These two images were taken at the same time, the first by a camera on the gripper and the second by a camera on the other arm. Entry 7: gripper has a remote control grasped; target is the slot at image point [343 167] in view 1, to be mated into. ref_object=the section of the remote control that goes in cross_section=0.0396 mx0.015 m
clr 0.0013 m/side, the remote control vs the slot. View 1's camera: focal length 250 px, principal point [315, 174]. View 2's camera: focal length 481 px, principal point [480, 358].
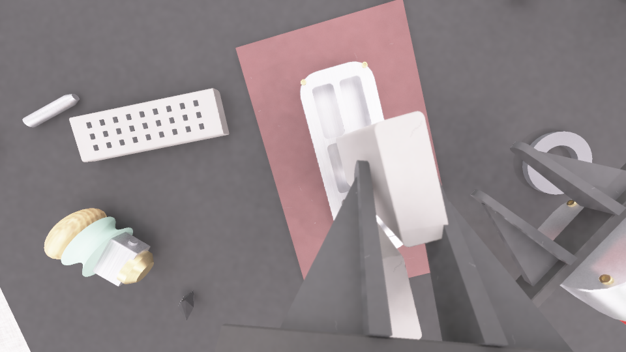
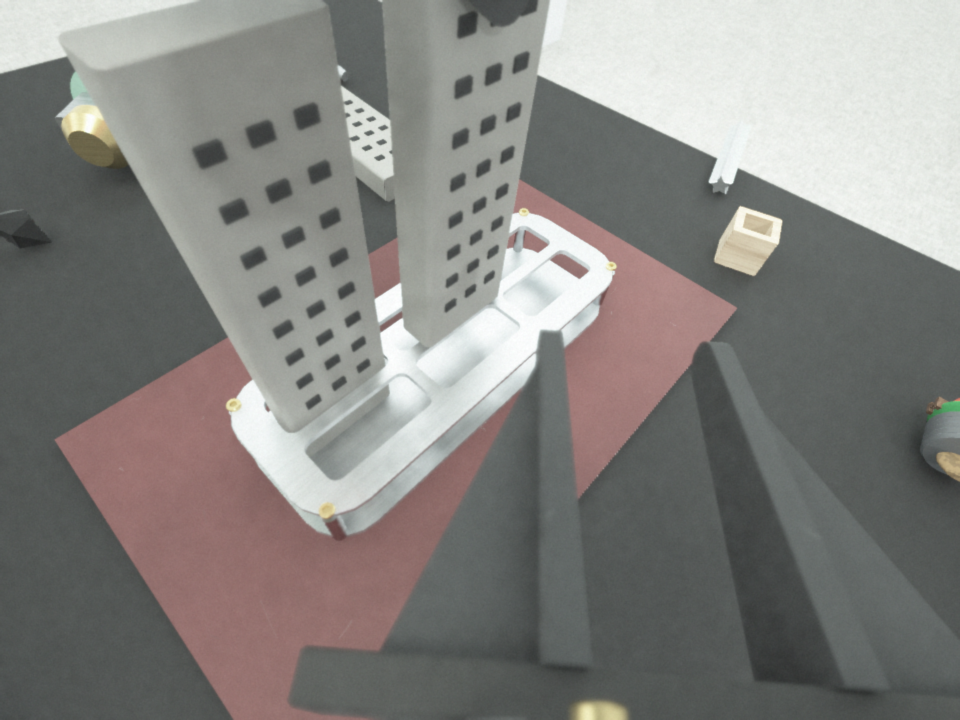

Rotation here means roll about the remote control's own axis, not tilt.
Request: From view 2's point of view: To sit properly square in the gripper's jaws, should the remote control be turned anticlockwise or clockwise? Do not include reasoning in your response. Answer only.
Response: clockwise
